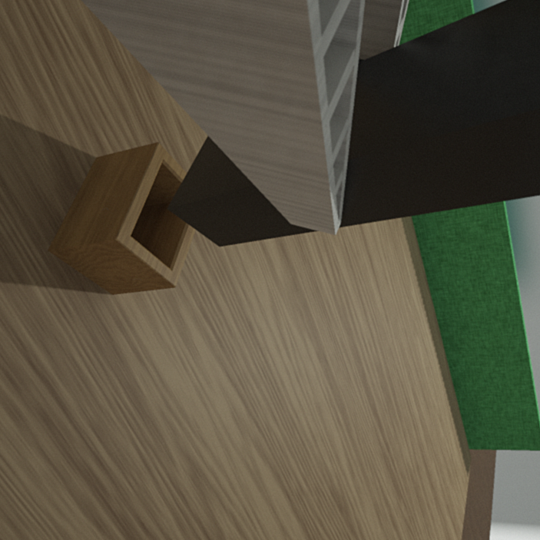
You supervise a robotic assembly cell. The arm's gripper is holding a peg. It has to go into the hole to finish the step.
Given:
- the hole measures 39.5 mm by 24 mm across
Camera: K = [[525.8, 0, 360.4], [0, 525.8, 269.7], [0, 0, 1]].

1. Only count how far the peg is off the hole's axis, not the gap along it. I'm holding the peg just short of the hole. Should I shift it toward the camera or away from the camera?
I should shift it away from the camera.
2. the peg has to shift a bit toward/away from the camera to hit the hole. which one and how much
away, 21.0 mm
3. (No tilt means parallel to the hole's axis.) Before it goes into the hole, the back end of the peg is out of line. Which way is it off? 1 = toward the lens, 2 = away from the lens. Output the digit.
1
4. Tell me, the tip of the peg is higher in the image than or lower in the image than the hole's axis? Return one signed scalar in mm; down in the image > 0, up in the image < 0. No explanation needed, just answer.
-7.8
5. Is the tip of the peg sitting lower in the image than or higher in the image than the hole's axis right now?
Higher
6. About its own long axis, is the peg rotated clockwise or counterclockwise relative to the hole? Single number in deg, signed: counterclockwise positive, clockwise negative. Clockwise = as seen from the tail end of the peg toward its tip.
-1
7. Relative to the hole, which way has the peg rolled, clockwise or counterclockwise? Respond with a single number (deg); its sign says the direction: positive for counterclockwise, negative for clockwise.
-1
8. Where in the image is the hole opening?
[167, 214]
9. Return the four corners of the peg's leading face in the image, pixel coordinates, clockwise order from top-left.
[214, 128], [254, 165], [216, 242], [169, 208]
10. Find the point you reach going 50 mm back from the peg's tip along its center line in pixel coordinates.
[312, 156]
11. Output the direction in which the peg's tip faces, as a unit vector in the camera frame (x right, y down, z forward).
[-0.76, 0.07, 0.65]
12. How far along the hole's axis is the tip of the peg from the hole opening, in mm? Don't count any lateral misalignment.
42.0 mm
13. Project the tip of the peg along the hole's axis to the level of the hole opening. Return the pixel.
[126, 202]
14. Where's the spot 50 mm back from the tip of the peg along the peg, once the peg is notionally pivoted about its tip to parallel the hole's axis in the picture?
[341, 160]
